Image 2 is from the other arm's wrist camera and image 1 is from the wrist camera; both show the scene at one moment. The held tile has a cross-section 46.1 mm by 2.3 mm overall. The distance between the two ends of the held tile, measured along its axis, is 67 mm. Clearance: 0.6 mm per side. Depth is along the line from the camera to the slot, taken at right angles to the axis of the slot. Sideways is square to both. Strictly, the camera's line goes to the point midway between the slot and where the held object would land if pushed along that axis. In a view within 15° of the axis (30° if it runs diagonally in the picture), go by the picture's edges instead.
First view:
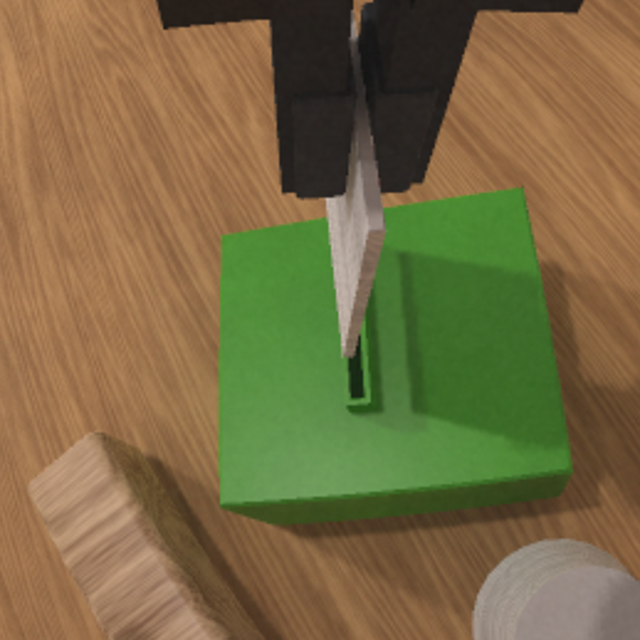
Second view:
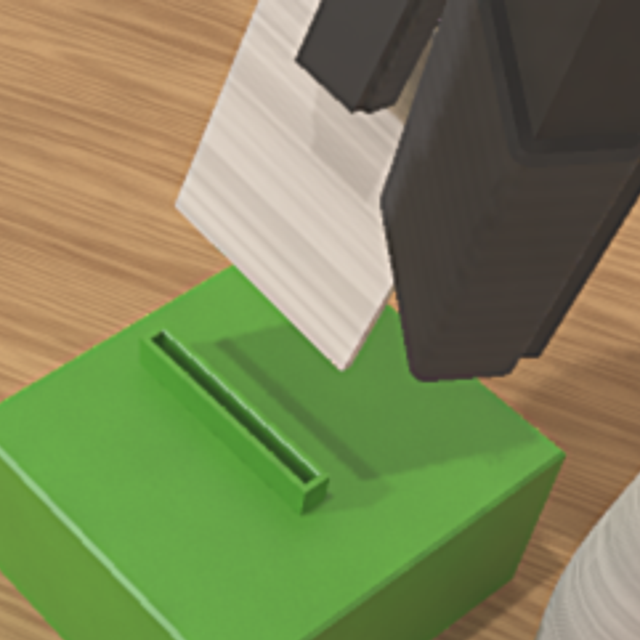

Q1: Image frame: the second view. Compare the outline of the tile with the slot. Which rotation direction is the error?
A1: Counterclockwise
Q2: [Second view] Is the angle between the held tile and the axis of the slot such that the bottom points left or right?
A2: Left
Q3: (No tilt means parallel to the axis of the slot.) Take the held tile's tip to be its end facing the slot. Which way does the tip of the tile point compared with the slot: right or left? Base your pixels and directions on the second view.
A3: Left
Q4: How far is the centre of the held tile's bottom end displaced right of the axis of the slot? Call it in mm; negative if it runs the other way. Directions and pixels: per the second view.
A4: +2
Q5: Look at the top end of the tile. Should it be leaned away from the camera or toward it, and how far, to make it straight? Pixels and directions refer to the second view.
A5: Toward the camera, 7 degrees
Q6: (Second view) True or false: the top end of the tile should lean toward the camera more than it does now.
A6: True
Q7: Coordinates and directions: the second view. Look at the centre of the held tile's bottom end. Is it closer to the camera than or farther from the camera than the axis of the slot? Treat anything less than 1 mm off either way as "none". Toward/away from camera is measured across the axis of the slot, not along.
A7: Farther
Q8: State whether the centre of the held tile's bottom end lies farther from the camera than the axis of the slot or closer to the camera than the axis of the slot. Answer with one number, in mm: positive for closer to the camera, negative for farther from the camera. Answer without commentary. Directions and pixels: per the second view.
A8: -2
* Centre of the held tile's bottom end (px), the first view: (336, 256)
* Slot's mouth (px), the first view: (351, 311)
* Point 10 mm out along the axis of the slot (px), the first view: (343, 296)
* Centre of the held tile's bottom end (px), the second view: (260, 285)
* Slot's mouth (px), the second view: (232, 404)
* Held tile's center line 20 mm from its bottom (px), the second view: (301, 200)
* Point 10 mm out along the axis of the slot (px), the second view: (236, 371)
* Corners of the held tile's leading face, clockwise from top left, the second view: (174, 206), (182, 203), (349, 367), (341, 371)
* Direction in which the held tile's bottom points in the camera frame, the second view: [-0.30, 0.56, 0.77]
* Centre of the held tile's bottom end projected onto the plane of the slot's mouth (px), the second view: (245, 397)
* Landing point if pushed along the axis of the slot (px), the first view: (364, 310)
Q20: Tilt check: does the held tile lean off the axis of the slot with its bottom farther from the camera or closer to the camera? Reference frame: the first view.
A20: Farther
